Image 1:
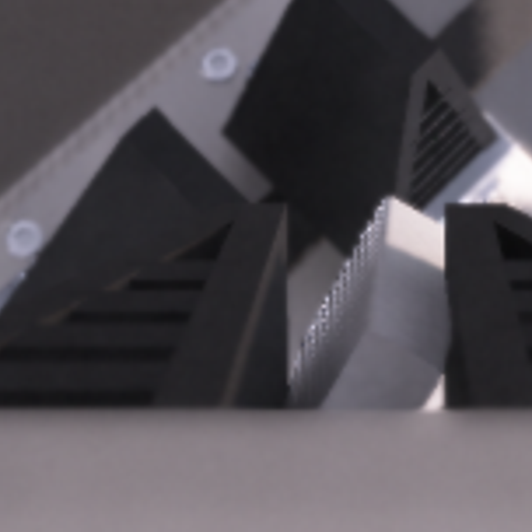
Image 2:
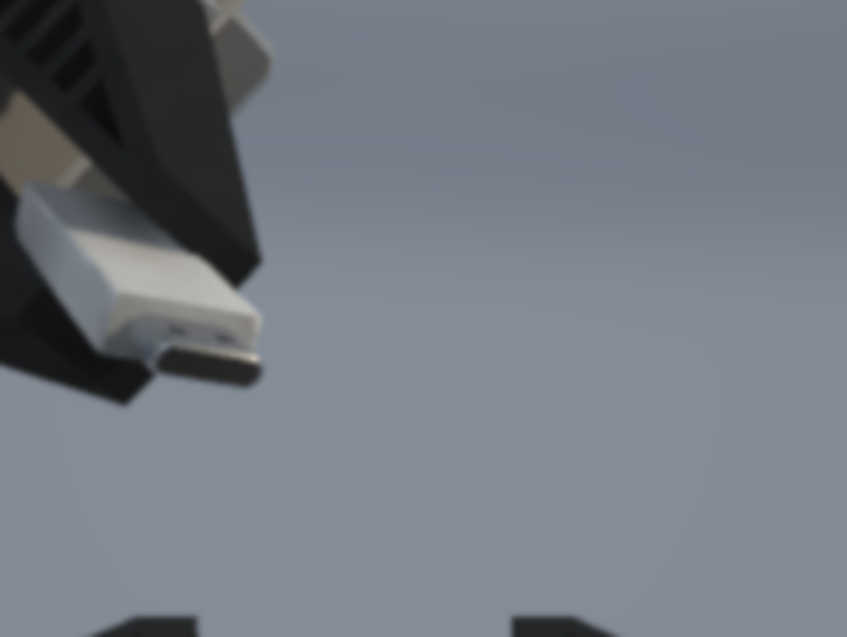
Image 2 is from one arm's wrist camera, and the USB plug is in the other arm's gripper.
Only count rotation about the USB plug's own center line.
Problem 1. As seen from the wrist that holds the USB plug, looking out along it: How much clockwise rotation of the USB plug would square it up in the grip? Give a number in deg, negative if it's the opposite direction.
-30

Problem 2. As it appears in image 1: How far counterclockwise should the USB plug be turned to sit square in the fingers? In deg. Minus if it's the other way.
30

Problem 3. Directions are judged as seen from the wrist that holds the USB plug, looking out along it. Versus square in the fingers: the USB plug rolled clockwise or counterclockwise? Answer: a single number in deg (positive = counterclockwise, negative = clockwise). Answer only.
-30
